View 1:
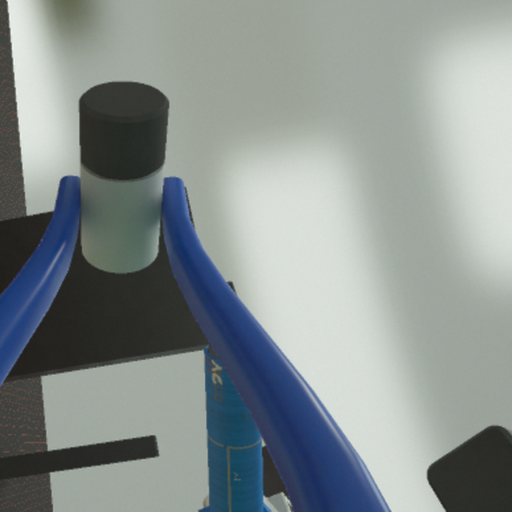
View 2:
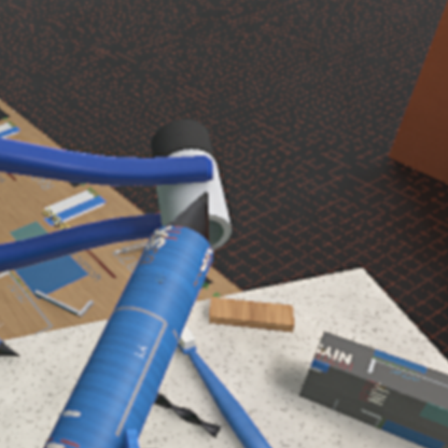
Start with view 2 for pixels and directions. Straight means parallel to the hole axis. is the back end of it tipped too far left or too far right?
left
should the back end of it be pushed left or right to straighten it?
right
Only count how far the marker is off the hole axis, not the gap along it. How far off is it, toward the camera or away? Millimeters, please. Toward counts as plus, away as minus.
+27.9 mm
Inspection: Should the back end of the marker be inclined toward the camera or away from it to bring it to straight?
The back end should be inclined 10° away from the camera.
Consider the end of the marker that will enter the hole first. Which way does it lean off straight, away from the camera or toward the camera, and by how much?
Away from the camera, 10°
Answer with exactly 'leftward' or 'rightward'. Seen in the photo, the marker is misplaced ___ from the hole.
rightward
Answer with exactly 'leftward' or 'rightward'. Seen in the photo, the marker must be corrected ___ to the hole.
leftward
